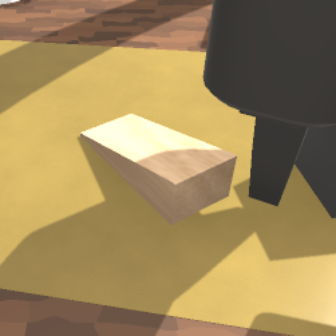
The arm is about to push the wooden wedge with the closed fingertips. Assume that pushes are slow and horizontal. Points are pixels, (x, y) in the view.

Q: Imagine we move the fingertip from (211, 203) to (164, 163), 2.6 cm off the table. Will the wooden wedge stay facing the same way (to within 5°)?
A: No
